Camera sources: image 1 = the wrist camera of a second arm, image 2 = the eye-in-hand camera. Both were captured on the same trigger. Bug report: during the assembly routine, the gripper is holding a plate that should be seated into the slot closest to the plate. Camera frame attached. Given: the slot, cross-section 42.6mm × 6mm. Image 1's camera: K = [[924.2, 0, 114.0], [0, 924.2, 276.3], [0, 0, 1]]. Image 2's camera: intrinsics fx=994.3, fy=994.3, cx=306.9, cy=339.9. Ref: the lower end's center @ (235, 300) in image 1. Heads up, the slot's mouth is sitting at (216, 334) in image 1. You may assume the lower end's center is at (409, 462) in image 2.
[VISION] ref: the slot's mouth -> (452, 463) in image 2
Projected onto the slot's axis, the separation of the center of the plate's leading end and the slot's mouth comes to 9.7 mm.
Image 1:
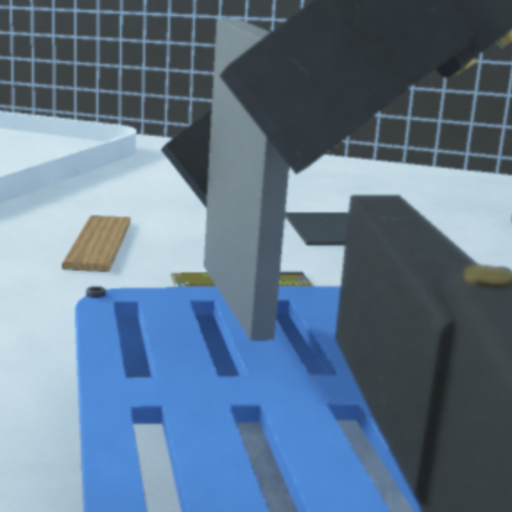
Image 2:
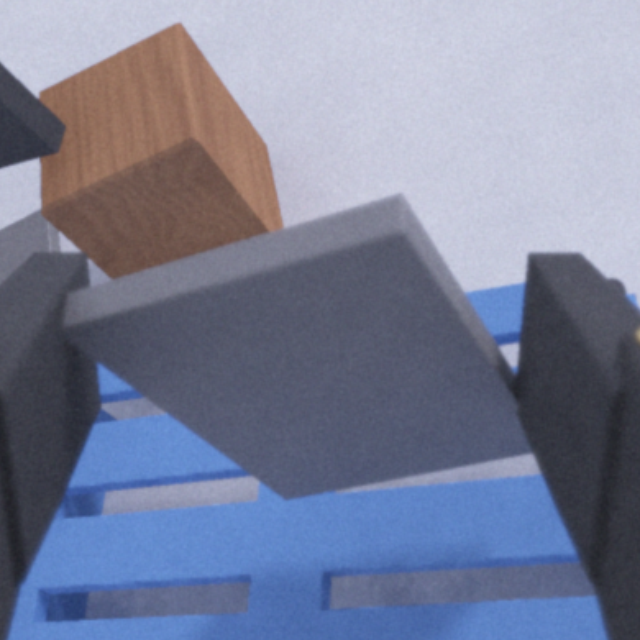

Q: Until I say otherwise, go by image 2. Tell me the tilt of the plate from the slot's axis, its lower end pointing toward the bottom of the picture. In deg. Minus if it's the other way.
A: 0

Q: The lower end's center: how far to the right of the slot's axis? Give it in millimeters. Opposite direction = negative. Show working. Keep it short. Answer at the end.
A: Lower end at (409, 462), slot at (452, 463)
Gap along the axis ≈ 9.7 mm
Pushed straight in, it lands at (429, 484)
Its miss has a component of 24.4 px to the left
Scale that way ≈ 6.19 px/mm
Offset = 24.4 / 6.19 = 3.9 mm
Answer: -3.9

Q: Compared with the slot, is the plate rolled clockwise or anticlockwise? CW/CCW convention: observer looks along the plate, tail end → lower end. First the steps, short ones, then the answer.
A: Across its lower end, its midline runs from (286, 486) to (546, 435)
Matched to the slot, that would run from (286, 476) to (548, 445)
So it's rolled about 4° anticlockwise
Answer: Anticlockwise

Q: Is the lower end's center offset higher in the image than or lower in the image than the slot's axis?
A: Lower

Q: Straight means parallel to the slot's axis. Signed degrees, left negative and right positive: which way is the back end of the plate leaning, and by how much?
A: -2°
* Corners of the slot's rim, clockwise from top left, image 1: (190, 301), (214, 300), (247, 375), (218, 376)
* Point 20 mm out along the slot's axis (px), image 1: (220, 250)
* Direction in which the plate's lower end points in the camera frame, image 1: [-0.02, 0.93, 0.37]
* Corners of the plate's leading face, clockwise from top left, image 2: (286, 472), (544, 419), (549, 451), (286, 501)
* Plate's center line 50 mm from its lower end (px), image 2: (250, 299)
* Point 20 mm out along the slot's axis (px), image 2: (412, 412)
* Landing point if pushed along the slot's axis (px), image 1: (233, 341)

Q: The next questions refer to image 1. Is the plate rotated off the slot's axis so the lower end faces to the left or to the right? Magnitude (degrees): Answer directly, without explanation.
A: Left, 1°

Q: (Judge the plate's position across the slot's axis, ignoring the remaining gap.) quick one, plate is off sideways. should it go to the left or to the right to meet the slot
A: to the left

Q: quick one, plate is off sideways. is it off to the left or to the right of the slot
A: to the right
